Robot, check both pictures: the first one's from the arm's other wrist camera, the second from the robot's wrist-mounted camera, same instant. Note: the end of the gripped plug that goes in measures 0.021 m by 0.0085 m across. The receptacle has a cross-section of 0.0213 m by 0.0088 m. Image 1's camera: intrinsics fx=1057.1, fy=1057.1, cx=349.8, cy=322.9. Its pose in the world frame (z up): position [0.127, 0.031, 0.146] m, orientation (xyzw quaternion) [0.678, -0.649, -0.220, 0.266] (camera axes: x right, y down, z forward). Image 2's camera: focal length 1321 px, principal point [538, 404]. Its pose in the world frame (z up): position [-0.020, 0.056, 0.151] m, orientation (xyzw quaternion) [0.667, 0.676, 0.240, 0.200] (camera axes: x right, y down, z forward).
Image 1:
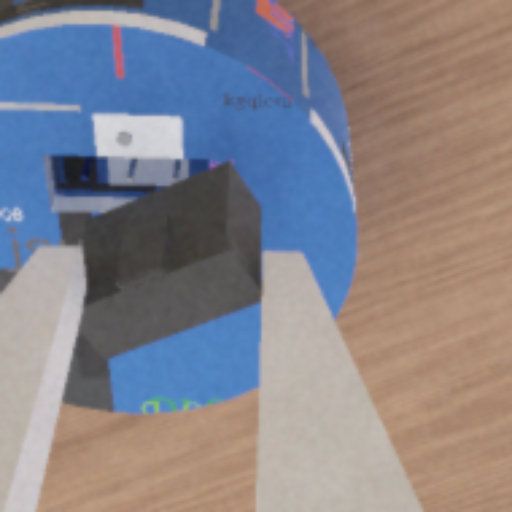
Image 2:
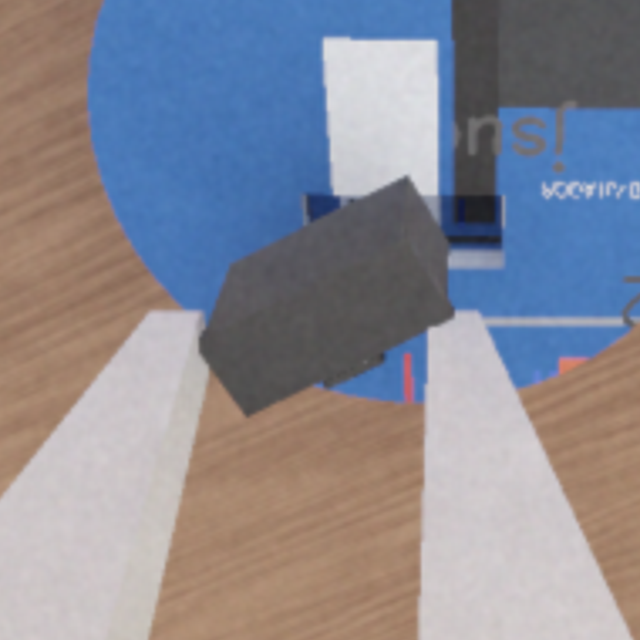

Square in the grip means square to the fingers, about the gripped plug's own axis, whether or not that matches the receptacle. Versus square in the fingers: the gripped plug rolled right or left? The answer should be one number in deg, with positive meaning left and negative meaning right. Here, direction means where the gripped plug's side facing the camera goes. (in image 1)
28
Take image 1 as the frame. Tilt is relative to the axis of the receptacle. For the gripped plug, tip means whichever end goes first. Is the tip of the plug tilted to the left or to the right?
The tip is tilted to the left.
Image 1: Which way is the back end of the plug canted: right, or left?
It's canted right.
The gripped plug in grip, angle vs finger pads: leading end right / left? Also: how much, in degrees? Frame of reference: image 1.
Left, 1 deg
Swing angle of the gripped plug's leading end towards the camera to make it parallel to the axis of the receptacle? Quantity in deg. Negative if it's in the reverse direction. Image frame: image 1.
-5
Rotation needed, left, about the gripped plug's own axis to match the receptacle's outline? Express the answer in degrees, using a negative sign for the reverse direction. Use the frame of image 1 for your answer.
-28
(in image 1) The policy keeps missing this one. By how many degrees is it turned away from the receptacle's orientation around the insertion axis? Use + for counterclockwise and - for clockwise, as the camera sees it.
28°
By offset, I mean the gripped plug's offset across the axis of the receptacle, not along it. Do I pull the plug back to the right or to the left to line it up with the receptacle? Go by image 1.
left
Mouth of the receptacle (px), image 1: [128, 185]
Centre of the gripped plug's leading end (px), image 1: [174, 212]
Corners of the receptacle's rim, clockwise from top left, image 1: [42, 154], [208, 159], [210, 215], [50, 210]
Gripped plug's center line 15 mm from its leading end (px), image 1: [166, 292]
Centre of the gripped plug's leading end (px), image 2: [339, 252]
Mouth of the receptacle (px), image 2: [404, 231]
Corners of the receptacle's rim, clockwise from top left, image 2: [301, 194], [505, 195], [503, 267], [307, 267]
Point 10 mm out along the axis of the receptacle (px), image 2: [401, 280]
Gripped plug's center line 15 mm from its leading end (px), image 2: [325, 318]
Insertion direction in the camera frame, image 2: [-0.05, -0.59, 0.80]
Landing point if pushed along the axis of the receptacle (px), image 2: [343, 227]
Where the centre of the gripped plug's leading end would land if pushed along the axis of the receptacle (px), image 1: [177, 189]
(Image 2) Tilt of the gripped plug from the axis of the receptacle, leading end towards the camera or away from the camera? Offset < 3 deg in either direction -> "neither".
Away
